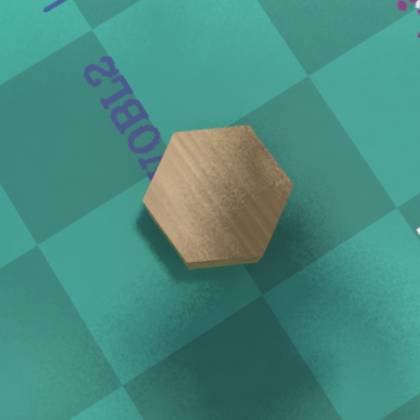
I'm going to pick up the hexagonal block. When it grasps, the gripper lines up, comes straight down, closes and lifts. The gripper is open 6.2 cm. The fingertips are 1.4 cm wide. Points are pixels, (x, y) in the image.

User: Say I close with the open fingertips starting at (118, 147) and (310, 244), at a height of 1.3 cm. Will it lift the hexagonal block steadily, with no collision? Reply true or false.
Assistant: true
